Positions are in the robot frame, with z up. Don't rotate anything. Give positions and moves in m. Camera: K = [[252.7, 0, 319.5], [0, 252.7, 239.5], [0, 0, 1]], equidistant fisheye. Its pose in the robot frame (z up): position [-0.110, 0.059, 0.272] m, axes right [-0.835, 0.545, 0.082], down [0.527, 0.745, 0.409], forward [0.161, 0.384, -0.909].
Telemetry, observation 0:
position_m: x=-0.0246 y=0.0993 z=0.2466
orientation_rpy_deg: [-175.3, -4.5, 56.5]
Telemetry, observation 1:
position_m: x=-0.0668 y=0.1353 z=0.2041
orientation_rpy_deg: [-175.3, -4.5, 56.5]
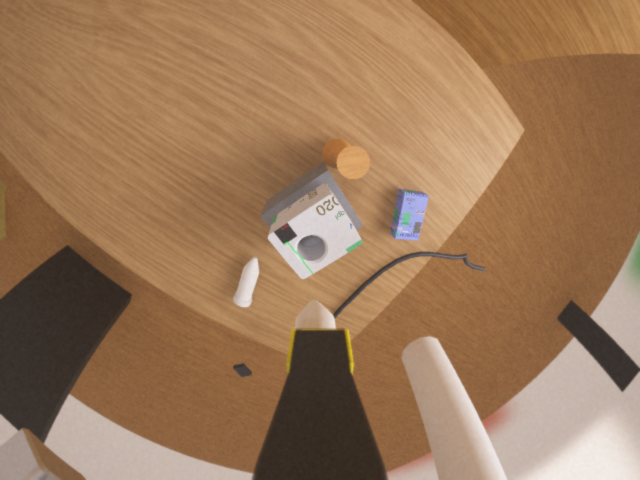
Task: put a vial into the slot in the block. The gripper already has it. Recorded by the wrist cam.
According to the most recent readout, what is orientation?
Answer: [-175.3, -4.5, 56.5]
